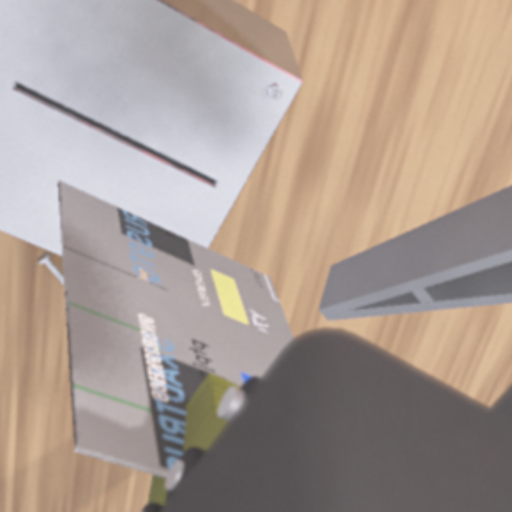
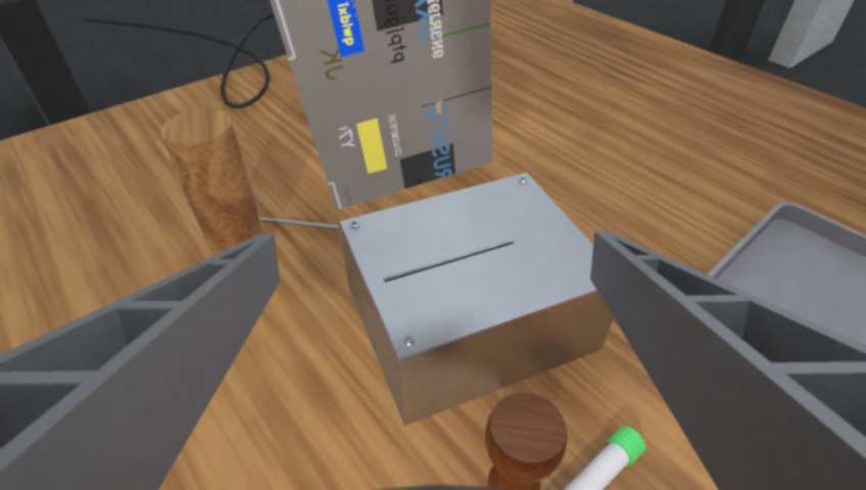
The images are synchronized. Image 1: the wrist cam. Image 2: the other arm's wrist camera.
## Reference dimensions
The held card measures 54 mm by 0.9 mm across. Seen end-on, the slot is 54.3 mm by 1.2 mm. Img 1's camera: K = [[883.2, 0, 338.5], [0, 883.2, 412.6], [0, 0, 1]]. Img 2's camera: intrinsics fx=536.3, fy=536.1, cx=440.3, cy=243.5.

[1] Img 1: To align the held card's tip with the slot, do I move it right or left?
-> left
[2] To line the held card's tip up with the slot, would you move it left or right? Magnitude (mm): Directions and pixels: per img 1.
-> left, 12.9 mm
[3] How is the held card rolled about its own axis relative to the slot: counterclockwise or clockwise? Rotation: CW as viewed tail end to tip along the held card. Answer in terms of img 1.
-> clockwise
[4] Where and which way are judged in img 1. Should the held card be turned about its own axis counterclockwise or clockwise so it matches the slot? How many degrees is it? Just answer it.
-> counterclockwise, 3°
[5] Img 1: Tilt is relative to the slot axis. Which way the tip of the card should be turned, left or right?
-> It should be turned to the right.
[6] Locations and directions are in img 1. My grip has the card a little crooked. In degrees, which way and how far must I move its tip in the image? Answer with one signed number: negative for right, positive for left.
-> -7°
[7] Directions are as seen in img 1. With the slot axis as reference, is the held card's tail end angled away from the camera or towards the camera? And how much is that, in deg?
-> away, 1°
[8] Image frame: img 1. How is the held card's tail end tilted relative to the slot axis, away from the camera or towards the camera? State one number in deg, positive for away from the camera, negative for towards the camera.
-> 1
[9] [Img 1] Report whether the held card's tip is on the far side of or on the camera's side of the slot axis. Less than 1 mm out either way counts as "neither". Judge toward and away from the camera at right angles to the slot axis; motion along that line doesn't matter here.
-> far side
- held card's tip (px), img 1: (171, 233)
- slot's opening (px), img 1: (121, 137)
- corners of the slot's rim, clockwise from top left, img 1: (21, 85), (213, 180), (211, 184), (19, 90)
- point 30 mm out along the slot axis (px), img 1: (115, 187)
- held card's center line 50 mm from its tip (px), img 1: (203, 362)
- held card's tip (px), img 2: (416, 185)
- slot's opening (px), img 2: (451, 259)
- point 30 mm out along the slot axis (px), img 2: (453, 198)
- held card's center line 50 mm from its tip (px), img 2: (393, 39)
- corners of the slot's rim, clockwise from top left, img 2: (387, 278), (510, 241), (512, 243), (388, 280)
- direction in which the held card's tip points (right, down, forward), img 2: [0.08, 0.67, 0.74]
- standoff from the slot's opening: 40.1 mm
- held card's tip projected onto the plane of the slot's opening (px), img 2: (418, 270)
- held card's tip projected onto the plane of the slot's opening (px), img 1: (170, 161)
